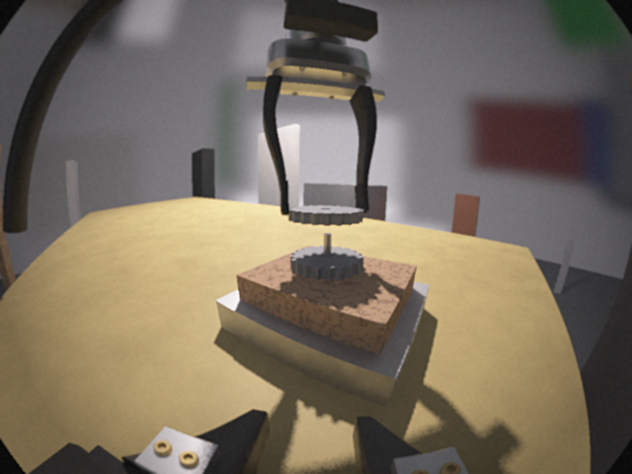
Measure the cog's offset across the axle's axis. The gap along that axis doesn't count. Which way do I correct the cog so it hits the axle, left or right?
right
